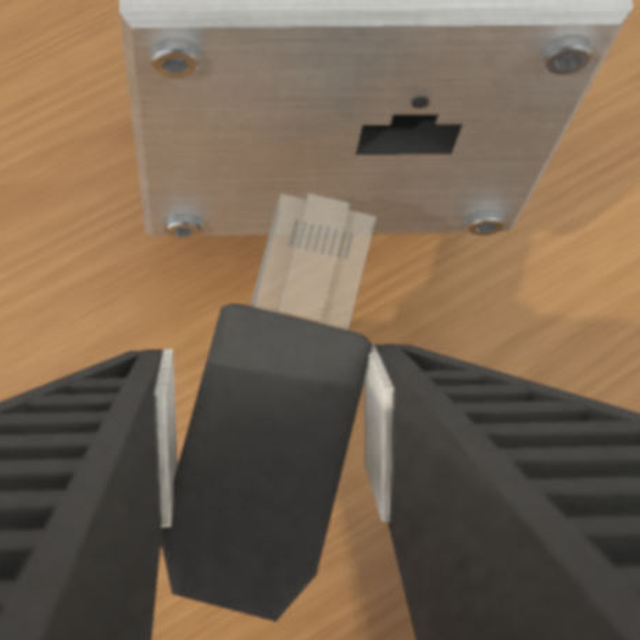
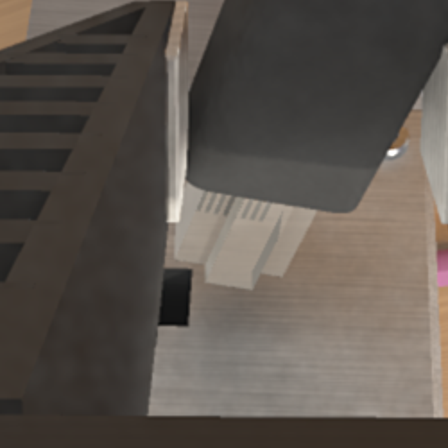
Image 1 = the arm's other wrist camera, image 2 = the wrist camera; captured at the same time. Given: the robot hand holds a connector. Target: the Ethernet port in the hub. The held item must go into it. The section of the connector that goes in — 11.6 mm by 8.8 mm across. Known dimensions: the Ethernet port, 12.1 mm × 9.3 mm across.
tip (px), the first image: (327, 213)
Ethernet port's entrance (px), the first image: (408, 139)
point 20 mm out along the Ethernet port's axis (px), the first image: (420, 290)
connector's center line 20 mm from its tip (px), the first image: (286, 370)
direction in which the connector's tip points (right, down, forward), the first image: [0.25, -0.95, 0.20]
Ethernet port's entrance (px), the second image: (135, 295)
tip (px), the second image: (228, 243)
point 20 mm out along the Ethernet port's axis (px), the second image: (122, 202)
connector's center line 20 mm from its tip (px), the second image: (284, 124)
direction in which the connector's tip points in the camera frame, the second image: [-0.29, 0.67, 0.68]
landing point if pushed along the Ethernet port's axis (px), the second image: (229, 282)
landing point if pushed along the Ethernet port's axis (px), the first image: (323, 148)
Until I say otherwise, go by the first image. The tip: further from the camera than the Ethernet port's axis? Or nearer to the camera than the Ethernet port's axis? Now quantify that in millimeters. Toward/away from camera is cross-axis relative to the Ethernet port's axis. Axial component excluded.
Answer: further, 0.3 mm
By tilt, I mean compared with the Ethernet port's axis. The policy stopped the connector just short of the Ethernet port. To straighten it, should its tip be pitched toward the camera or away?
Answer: Its tip should be pitched away from the camera.
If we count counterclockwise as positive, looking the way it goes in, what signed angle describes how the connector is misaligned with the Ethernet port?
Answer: 2°
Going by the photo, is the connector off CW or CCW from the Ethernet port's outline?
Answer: It's off 2° CCW.
